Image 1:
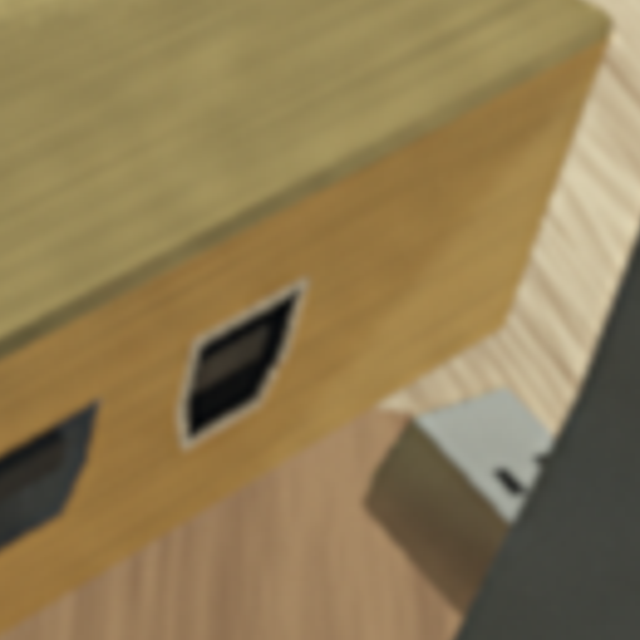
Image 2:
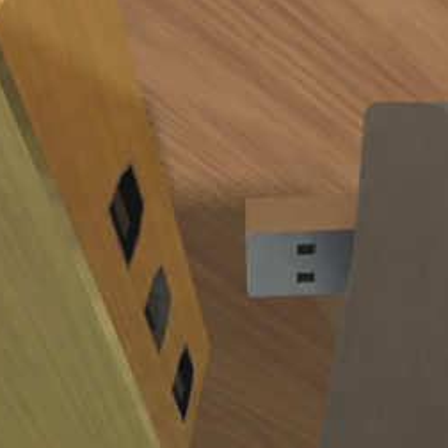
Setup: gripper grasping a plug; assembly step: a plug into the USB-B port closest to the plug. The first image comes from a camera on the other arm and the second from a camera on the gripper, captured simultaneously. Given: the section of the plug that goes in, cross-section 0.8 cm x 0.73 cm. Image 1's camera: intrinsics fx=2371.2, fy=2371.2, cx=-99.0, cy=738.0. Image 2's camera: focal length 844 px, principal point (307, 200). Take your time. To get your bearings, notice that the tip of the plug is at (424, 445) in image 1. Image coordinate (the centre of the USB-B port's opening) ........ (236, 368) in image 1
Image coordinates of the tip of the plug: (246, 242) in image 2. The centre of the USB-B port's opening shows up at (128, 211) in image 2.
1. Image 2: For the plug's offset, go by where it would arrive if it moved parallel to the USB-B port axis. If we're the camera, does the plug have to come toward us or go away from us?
away from us
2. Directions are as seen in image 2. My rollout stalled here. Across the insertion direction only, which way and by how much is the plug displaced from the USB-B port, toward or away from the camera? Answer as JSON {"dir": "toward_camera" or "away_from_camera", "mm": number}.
{"dir": "toward_camera", "mm": 2.4}
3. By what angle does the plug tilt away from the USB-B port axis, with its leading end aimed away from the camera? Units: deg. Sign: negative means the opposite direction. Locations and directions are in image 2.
-11
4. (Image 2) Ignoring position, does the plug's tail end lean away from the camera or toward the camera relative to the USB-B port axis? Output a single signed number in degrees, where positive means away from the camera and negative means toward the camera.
+11
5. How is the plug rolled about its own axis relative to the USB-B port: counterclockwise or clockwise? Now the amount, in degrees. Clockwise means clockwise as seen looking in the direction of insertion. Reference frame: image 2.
clockwise, 10°
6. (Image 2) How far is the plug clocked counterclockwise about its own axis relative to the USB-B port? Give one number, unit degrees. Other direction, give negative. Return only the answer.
-10
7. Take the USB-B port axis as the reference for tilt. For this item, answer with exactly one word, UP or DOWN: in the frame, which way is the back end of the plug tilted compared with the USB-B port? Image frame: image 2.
UP
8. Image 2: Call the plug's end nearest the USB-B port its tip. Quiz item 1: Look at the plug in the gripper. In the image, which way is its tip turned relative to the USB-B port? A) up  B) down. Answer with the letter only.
B
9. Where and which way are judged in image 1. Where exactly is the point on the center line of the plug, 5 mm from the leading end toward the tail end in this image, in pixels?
(484, 511)
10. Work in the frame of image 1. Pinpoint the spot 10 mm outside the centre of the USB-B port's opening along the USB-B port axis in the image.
(366, 464)
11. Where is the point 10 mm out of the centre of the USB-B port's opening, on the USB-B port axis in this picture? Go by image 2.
(222, 213)
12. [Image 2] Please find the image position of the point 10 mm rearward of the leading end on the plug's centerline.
(346, 239)
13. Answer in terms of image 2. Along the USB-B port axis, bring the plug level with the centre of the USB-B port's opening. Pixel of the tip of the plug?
(119, 239)
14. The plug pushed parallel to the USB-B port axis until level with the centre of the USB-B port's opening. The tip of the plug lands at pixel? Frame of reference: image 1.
(247, 318)
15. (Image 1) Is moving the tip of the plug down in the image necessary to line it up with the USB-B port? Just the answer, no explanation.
yes
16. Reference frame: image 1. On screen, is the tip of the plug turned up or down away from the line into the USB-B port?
up
